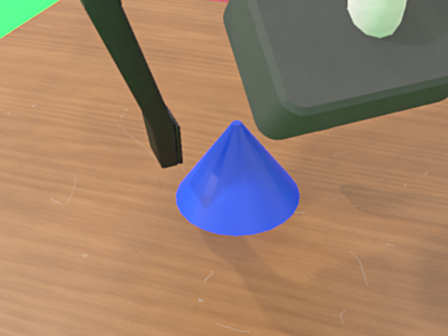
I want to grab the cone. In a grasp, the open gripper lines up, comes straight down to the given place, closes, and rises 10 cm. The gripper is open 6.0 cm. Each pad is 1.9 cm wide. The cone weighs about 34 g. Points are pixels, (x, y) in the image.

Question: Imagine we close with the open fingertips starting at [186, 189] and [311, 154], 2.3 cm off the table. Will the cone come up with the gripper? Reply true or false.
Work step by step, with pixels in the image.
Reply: Way in: clear.
The fingers overlap it by 1.0 cm from their tips.
They meet a corner or a slope.
That's too steep for friction to hold.
Answer: false
